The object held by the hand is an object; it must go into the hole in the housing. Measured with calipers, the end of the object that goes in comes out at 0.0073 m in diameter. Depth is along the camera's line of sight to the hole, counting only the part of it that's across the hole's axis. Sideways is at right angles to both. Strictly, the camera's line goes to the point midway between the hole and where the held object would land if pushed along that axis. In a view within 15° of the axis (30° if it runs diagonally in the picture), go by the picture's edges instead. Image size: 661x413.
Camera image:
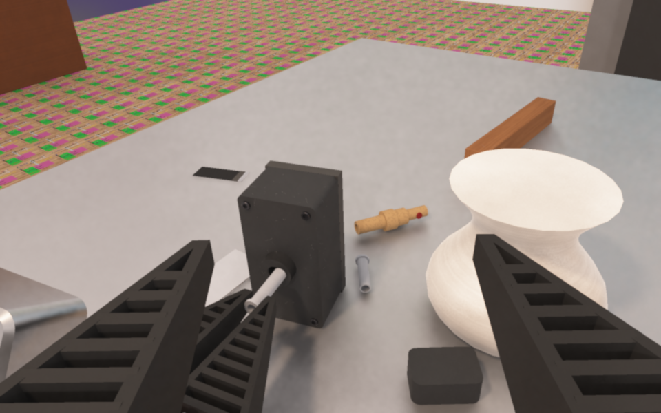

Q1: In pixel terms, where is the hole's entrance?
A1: [274, 273]
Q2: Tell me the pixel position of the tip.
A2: [280, 273]
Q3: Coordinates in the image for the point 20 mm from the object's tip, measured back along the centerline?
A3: [262, 296]
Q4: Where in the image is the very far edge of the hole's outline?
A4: [272, 277]
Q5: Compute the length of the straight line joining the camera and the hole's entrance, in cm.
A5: 29.6 cm
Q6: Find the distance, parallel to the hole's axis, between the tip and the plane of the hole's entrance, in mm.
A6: 1.0 mm
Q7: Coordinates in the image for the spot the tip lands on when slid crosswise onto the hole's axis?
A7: [274, 274]
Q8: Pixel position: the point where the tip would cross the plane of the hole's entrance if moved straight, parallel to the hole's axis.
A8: [281, 272]
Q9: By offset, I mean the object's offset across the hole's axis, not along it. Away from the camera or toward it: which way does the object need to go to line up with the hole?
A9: away
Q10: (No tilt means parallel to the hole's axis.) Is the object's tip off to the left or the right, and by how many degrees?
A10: The right, 3°
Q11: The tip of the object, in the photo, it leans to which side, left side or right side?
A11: right
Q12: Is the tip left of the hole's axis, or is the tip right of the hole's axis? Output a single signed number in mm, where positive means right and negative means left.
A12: 2.6
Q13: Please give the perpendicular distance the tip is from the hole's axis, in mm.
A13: 4.4
